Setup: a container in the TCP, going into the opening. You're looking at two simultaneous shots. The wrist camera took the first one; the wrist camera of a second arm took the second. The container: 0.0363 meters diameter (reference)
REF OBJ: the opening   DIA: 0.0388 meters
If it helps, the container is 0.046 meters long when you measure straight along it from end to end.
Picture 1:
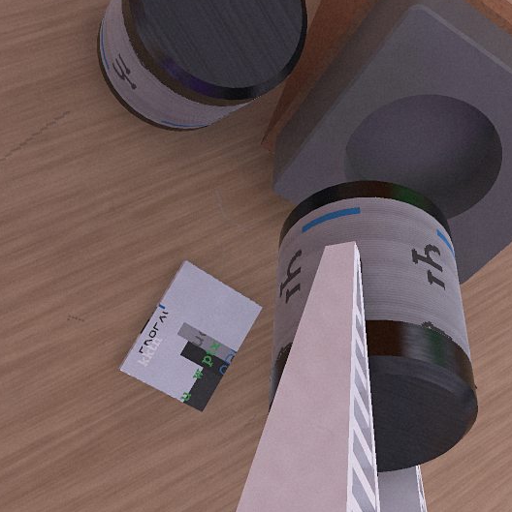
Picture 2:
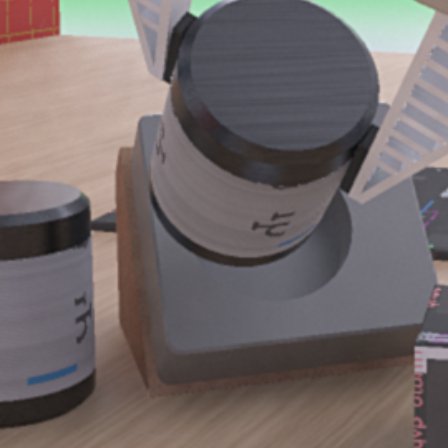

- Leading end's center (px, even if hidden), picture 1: (365, 241)
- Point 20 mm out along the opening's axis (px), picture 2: (287, 181)
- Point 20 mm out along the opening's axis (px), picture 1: (429, 218)
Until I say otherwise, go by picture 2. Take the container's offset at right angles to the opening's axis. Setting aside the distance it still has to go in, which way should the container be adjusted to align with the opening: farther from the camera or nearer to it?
Farther
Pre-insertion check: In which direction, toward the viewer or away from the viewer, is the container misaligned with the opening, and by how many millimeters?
Toward the viewer, 11.9 mm
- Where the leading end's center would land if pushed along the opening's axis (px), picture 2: (214, 252)
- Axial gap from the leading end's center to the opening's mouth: 30.3 mm
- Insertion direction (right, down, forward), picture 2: [-0.25, 0.54, 0.81]
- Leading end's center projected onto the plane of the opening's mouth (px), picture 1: (361, 155)
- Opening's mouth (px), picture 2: (270, 222)
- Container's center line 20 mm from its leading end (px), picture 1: (368, 312)
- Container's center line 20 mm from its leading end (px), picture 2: (254, 141)
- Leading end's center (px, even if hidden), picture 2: (236, 188)
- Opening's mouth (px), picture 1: (422, 164)
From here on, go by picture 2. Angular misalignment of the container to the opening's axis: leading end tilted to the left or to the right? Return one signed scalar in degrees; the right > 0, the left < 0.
-1
